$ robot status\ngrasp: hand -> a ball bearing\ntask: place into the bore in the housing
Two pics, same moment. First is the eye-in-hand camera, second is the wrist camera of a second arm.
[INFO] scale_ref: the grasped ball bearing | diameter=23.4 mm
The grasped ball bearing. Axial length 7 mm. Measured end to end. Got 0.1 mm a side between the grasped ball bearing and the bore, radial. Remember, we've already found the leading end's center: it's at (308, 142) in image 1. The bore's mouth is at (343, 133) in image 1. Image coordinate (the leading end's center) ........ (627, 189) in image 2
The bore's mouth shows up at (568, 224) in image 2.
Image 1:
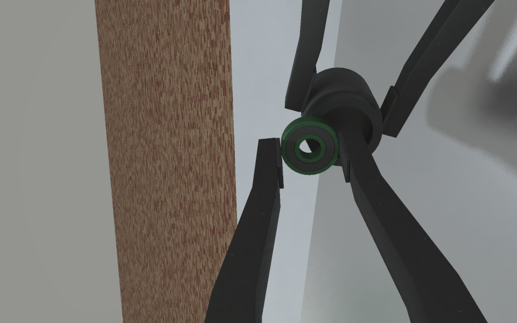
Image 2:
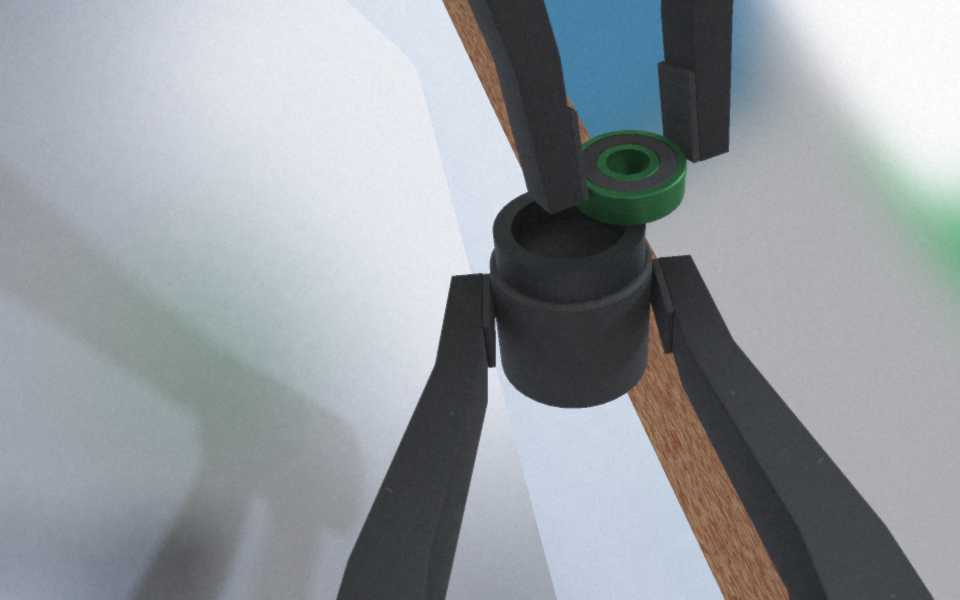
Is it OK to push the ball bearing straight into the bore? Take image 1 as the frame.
No. Swing the ball bearing's back end 3° to the left and 4° further from the camera, pivoting on its leading end. Move the ball bearing 15 mm to the right. Then slide it straight in.
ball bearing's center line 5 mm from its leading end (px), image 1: (309, 147)
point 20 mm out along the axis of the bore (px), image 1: (349, 155)
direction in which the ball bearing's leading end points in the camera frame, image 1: [0.03, -0.40, 0.92]
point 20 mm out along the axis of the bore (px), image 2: (564, 136)
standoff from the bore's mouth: 3 mm
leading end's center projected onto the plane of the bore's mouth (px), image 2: (627, 199)
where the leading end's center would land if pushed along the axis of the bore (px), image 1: (308, 140)
